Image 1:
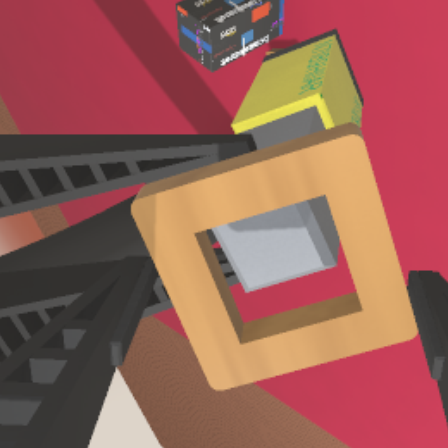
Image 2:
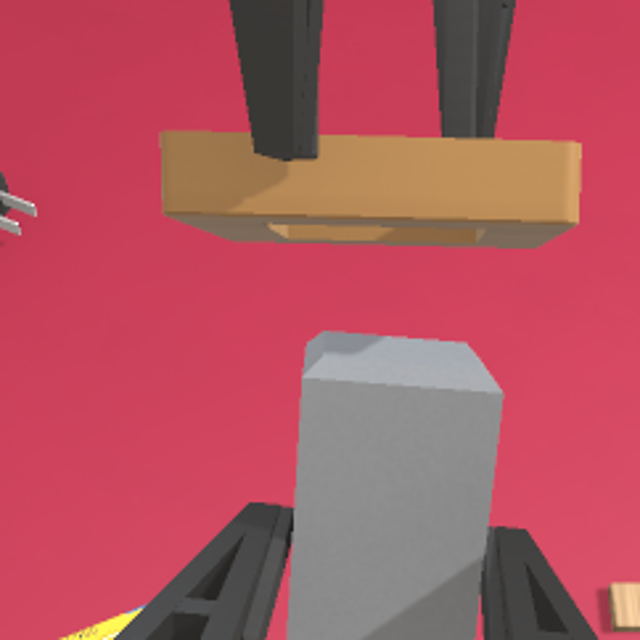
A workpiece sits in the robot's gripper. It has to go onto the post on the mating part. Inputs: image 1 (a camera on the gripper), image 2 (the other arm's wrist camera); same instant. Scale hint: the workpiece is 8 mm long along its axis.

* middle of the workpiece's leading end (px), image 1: (282, 254)
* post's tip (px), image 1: (269, 244)
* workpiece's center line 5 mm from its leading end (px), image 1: (281, 266)
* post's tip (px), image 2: (399, 349)
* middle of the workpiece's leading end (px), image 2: (379, 234)
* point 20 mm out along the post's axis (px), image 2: (415, 165)
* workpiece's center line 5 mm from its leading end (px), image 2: (379, 189)
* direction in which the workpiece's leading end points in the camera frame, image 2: [-0.02, 0.98, 0.18]
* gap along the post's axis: 12.0 mm
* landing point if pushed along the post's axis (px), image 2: (371, 338)
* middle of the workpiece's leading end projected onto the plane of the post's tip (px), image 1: (289, 223)

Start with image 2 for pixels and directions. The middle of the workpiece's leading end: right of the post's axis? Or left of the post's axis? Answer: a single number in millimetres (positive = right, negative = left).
-3.4

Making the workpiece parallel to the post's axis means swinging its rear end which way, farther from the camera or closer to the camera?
closer

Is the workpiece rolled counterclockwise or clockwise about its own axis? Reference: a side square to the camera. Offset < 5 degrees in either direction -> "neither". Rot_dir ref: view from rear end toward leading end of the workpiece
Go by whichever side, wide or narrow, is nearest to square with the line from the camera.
neither

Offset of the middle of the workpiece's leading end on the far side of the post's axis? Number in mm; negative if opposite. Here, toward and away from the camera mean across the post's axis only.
5.7

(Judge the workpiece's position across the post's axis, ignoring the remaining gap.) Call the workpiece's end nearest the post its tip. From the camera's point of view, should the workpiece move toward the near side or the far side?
Toward the near side.

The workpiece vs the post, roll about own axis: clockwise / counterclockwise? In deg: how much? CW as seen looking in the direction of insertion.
clockwise, 4.8 degrees

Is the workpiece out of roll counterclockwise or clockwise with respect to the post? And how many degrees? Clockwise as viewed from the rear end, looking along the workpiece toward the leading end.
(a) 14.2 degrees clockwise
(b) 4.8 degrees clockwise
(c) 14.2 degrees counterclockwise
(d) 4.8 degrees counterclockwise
b

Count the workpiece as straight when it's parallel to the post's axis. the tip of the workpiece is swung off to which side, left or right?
right

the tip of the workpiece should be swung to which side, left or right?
left

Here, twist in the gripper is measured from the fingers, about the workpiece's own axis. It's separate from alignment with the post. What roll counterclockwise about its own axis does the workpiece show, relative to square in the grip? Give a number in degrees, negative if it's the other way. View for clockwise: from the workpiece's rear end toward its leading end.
20.9
